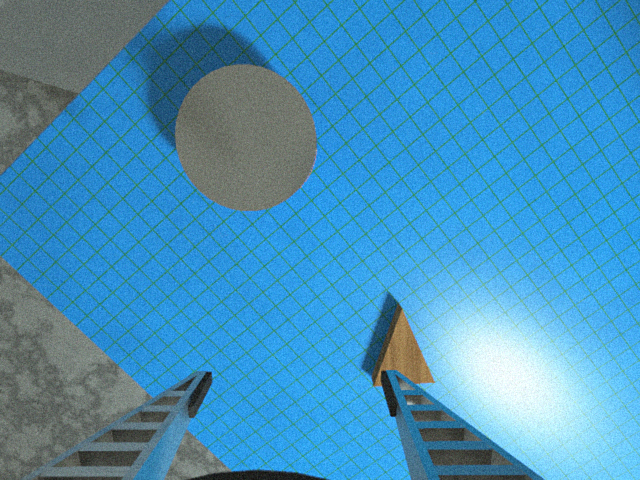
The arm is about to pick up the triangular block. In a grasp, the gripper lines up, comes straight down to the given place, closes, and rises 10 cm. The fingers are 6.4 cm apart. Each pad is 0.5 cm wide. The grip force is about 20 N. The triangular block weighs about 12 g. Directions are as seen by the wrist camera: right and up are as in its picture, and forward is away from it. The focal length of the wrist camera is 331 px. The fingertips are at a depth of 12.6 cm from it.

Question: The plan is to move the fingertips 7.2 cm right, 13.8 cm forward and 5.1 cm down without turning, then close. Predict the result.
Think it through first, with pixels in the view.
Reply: Open fingertips: (359, 368) and (439, 368)
Their height above the table: 0.5 cm
Way in: clear.
The fingers overlap it by 0.8 cm from their tips.
Width at the pads: 4.2 cm
Once gripped, the pads press on it about 20° from head-on.
Weight: about 12 g
Center of mass: (401, 355), 1.2 cm horizontally from the middle of where it's gripped
The pads can hold that.
Answer: It's held firmly, and lifts cleanly.

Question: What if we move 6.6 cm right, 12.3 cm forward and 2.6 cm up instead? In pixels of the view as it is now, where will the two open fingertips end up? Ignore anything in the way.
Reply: (353, 274) and (438, 274)

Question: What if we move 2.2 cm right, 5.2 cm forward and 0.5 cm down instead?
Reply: (284, 346) and (403, 345)
